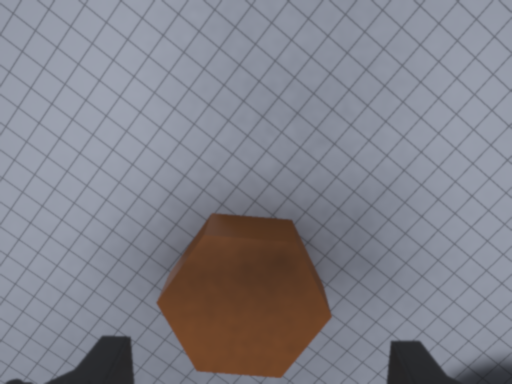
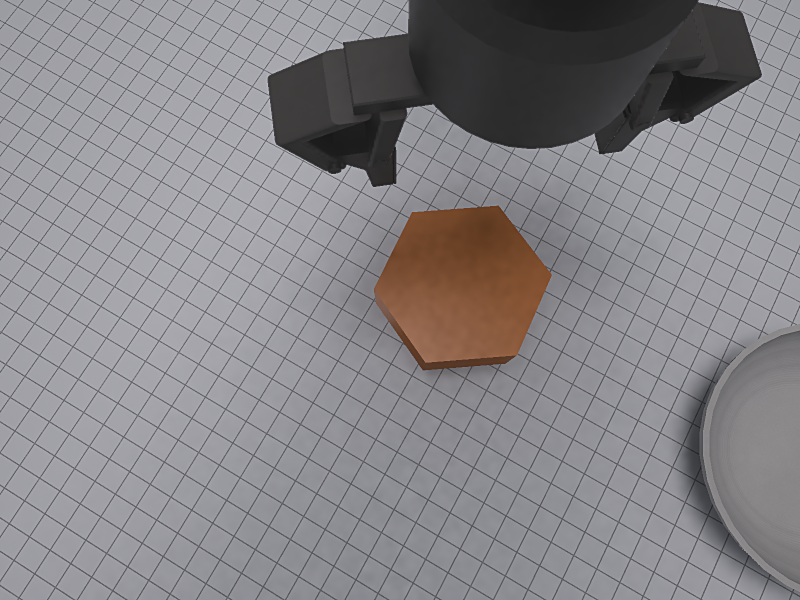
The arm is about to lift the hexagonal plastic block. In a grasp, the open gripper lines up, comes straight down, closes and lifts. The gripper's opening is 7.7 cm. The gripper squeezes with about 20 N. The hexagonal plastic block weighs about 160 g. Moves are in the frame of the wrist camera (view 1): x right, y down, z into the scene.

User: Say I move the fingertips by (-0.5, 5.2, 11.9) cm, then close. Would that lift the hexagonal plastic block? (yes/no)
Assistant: no

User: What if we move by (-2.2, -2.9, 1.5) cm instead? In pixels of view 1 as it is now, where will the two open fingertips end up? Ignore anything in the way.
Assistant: (80, 263) and (308, 266)
